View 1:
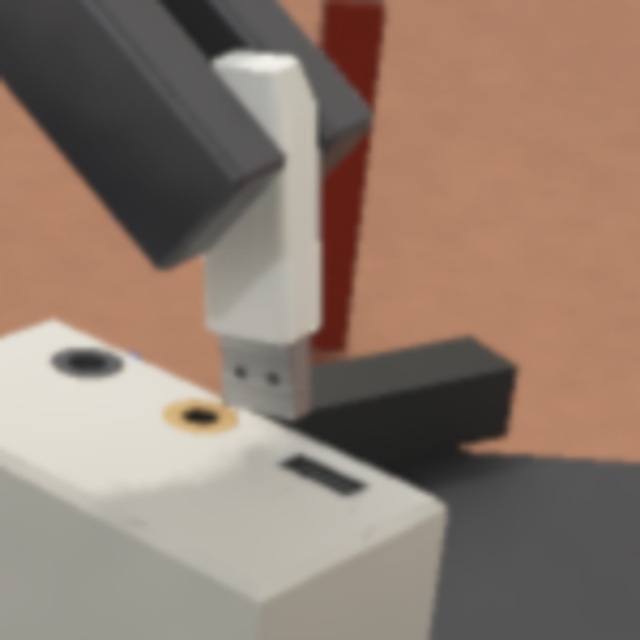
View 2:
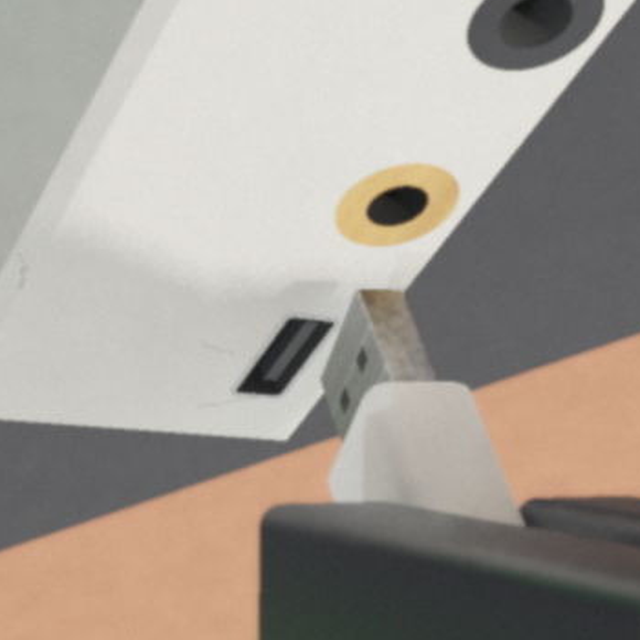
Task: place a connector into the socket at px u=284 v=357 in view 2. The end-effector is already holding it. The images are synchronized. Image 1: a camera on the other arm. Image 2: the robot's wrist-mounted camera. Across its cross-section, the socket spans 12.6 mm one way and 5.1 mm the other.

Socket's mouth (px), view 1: (323, 475)
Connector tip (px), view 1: (266, 408)
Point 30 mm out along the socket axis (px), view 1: (346, 276)
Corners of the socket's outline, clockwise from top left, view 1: (276, 464), (300, 453), (370, 486), (346, 497)
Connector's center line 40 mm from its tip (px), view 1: (257, 131)
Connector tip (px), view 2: (359, 334)
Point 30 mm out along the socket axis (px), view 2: (355, 632)
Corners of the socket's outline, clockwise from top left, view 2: (289, 316), (336, 321), (279, 396), (233, 392)
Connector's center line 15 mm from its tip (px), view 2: (406, 459)
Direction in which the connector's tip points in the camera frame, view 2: [-0.25, -0.77, 0.59]
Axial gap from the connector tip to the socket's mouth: 5.6 mm
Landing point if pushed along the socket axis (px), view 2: (345, 285)
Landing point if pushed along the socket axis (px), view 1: (262, 443)

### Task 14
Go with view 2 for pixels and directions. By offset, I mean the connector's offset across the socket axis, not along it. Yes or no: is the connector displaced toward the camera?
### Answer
Yes

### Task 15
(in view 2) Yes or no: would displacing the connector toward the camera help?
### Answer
No

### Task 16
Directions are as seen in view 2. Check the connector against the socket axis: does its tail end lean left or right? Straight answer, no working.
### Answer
Right

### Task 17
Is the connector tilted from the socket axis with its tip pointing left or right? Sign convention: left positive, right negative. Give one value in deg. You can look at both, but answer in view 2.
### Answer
+3

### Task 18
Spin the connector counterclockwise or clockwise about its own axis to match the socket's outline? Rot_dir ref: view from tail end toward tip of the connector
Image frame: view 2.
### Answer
Clockwise

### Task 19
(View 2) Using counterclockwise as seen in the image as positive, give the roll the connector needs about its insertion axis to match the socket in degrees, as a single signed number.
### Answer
-9

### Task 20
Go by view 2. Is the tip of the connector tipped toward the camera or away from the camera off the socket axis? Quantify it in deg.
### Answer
Away, 7°

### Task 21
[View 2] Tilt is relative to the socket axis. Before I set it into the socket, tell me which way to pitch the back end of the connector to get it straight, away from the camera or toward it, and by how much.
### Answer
Away from the camera by 7°

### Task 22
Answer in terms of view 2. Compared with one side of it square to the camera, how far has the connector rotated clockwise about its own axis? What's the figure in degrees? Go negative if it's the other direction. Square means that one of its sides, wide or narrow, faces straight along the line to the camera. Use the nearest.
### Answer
+31

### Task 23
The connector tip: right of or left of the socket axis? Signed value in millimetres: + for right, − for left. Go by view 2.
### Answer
+7.4

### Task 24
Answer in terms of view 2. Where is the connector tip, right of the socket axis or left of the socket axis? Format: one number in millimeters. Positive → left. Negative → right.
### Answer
-7.4
